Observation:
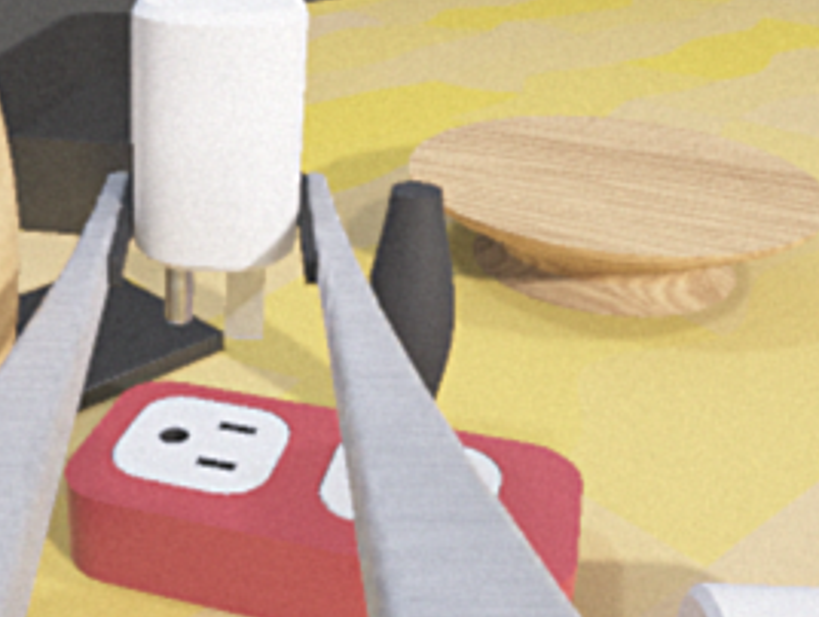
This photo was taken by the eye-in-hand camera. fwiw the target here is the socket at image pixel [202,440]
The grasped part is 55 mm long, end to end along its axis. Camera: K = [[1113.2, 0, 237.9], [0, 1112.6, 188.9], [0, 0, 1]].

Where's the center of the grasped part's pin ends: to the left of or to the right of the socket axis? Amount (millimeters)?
Right, 2.3 mm
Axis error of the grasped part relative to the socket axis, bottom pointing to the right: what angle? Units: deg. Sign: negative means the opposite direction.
-2
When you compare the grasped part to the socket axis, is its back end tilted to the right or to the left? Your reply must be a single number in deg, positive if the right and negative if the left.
2
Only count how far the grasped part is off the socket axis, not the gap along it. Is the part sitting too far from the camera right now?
No
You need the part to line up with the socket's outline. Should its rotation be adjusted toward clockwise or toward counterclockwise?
It should be adjusted toward clockwise.
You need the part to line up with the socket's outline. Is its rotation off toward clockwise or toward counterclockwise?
It's off toward counterclockwise.
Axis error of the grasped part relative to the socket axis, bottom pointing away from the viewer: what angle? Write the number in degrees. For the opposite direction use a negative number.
-1
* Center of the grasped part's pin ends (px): (213, 319)
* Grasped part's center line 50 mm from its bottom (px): (220, 28)
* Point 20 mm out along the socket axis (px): (200, 350)
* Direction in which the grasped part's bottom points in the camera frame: [-0.03, 0.94, 0.34]
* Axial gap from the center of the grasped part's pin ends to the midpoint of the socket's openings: 34.8 mm
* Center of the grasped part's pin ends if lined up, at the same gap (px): (199, 279)
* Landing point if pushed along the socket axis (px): (214, 490)
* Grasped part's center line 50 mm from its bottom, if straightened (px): (210, 30)
